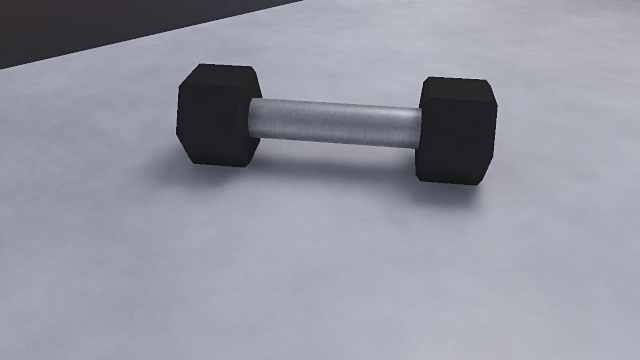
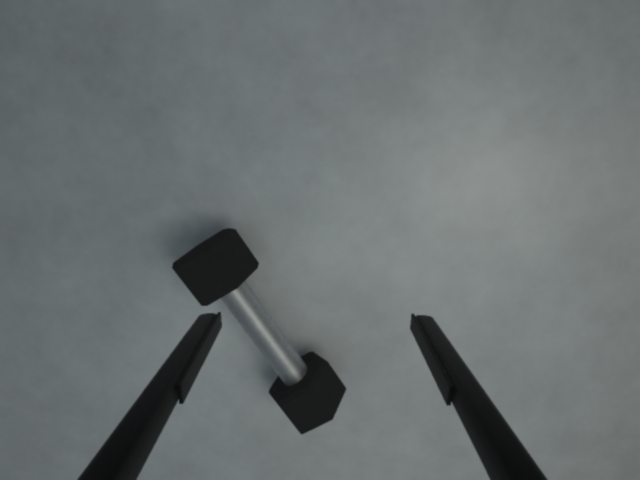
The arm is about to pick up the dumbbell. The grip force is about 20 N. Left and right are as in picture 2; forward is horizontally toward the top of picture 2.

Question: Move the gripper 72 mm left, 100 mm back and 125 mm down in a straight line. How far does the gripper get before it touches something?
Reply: All the way
